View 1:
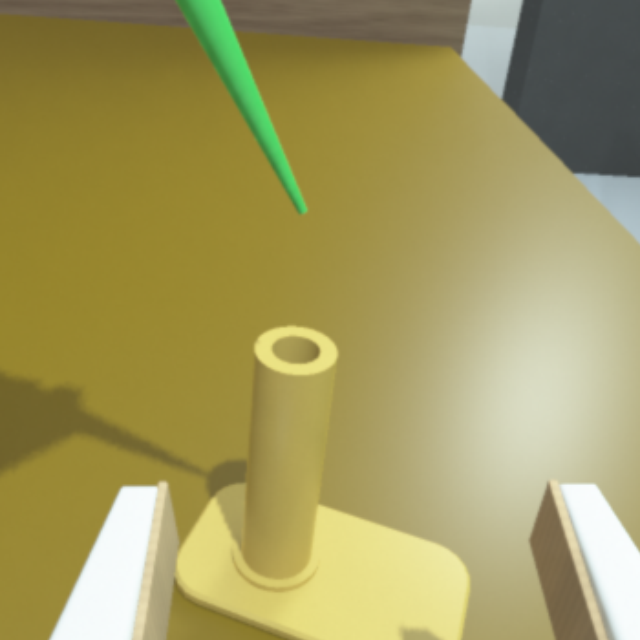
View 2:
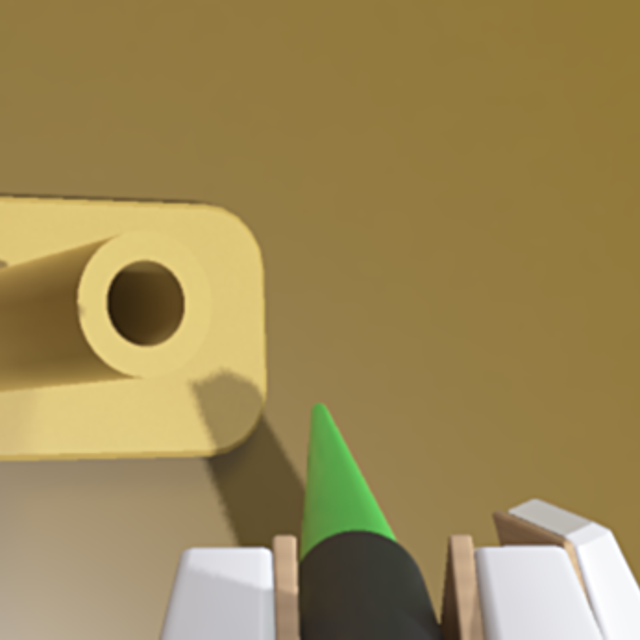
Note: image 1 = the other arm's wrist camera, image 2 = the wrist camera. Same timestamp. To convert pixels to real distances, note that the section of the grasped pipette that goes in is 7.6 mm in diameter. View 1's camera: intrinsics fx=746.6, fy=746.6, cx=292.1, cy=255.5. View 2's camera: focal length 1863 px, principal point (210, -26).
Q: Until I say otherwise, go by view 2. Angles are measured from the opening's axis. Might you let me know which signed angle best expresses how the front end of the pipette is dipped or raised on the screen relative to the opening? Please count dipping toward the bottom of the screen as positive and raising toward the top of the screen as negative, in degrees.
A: -10°

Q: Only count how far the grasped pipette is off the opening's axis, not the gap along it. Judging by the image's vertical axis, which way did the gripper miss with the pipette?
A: Down

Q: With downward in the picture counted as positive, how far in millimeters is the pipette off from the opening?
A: +12.6 mm

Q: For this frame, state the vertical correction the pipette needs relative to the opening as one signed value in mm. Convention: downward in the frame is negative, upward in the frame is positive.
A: +12.6 mm

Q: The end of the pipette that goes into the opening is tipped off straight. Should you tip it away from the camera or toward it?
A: toward

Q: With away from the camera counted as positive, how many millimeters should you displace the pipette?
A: -1.3 mm

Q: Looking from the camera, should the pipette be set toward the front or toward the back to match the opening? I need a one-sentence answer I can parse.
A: It should be set toward the front.
